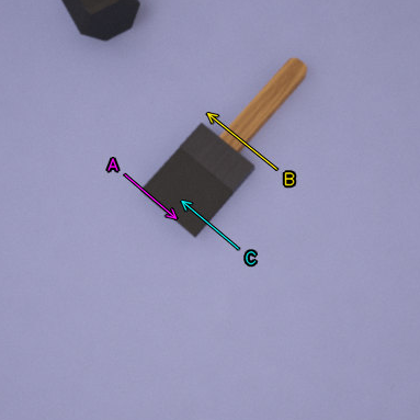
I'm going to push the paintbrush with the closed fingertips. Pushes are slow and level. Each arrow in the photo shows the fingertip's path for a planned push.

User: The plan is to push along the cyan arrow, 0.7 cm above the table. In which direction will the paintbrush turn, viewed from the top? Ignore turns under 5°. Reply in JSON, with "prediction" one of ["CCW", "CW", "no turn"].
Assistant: {"prediction": "CW"}
